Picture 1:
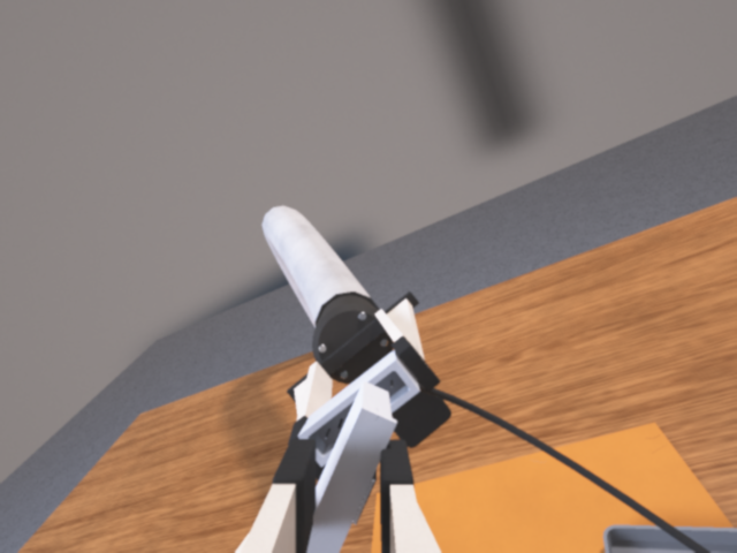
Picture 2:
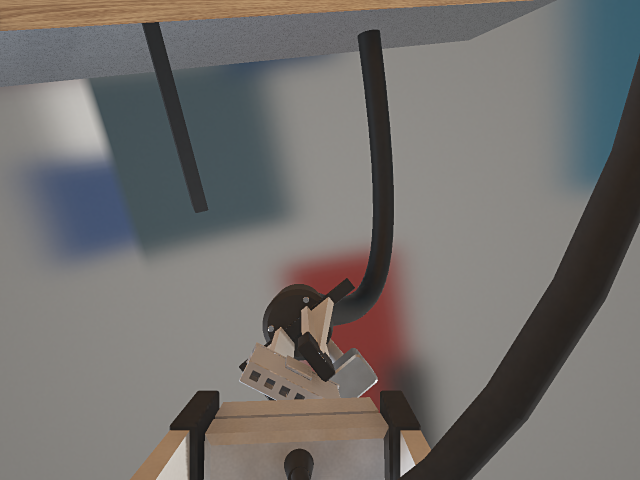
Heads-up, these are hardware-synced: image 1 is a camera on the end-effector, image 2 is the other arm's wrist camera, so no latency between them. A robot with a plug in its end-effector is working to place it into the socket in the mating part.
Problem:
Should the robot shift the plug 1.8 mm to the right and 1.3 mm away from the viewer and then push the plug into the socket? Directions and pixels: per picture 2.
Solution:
Not yet. Tilt the plug's back end 3° away from the viewer, pivoting on its leading end. Twist it 28° clockwise, as seen from its back end. Then make that move, and push it straight in.
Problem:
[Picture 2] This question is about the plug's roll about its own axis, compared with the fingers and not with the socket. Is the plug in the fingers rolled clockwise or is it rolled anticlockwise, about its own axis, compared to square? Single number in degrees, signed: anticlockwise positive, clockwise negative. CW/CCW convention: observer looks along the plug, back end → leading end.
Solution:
-24
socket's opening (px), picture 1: [358, 414]
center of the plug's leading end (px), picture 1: [350, 445]
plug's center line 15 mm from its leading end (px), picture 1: [347, 470]
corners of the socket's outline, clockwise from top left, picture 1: [306, 437], [394, 369], [410, 389], [322, 458]
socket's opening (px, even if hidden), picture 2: [297, 423]
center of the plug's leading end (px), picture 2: [291, 395]
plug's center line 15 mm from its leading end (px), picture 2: [292, 381]
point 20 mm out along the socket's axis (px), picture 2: [297, 400]
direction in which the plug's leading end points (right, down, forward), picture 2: [0.05, -0.06, -1.00]
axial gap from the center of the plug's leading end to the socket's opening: 22.4 mm
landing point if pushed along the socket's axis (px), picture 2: [291, 419]
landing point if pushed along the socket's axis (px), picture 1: [356, 420]
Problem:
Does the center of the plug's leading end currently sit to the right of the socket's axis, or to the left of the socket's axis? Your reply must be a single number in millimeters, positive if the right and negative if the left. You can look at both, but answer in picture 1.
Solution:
-0.1
